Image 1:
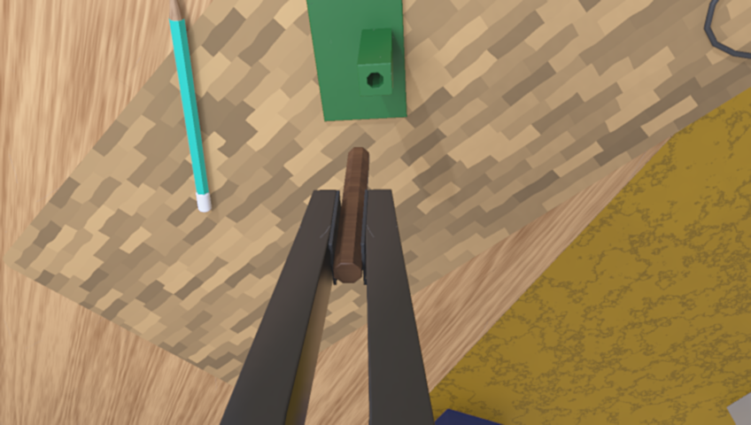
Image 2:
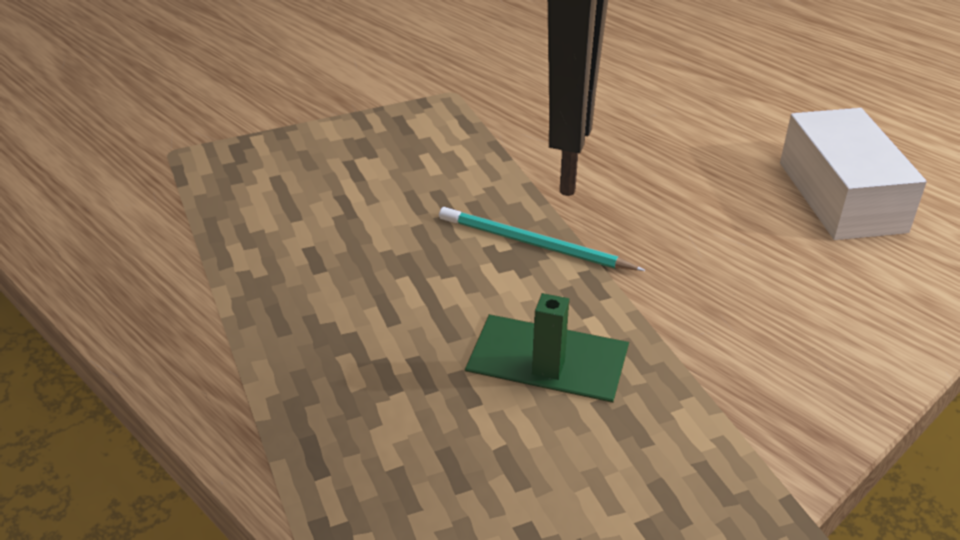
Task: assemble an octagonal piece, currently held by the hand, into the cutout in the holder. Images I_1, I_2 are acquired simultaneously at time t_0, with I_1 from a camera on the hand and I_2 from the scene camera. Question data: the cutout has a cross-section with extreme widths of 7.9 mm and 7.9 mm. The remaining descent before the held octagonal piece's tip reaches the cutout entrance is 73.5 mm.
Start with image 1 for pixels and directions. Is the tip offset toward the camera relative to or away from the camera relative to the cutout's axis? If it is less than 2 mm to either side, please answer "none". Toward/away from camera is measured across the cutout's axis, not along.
toward
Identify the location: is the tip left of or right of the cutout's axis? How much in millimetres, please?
left, 4.1 mm
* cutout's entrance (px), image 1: [375, 80]
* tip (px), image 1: [359, 155]
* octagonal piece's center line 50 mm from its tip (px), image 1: [349, 248]
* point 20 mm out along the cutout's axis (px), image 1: [373, 99]
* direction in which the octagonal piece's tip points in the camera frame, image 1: [0.02, -0.62, 0.79]
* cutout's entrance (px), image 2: [552, 304]
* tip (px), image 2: [567, 191]
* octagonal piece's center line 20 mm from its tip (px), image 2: [569, 158]
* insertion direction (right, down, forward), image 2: [0.00, 0.78, 0.63]
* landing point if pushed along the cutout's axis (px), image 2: [560, 301]
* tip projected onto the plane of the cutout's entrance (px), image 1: [367, 73]
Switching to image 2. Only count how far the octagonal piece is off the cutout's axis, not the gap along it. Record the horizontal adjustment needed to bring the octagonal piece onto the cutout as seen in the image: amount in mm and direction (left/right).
4.3 mm left
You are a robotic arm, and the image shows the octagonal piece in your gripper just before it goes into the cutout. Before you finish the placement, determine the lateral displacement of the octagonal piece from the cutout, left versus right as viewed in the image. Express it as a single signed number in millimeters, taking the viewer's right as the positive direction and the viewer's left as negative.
+4.3 mm
